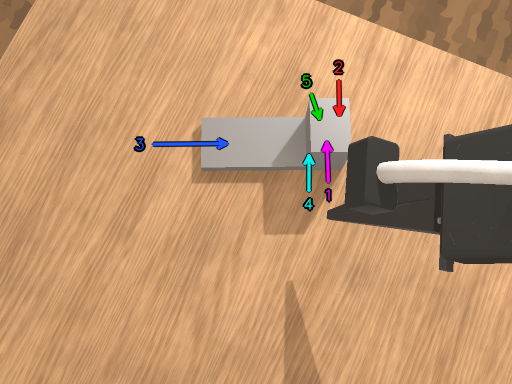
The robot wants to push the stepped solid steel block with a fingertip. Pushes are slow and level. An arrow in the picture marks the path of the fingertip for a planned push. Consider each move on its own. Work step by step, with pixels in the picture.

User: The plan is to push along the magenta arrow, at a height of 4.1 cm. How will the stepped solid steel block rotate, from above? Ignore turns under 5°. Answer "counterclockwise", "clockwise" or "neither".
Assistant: Center of mass: [298, 138]
Path: [328, 181] to [326, 142]
Looking along the push, its line passes 2.6 cm right of the center of mass.
Pushing on the right turns it counterclockwise.
Answer: counterclockwise

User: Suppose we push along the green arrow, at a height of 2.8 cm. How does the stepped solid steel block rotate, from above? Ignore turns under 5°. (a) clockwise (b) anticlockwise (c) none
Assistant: Center of mass: [298, 138]
Path: [311, 94] to [319, 118]
Looking along the push, its line passes 2.6 cm left of the center of mass.
Pushing on the left turns it clockwise.
Answer: a
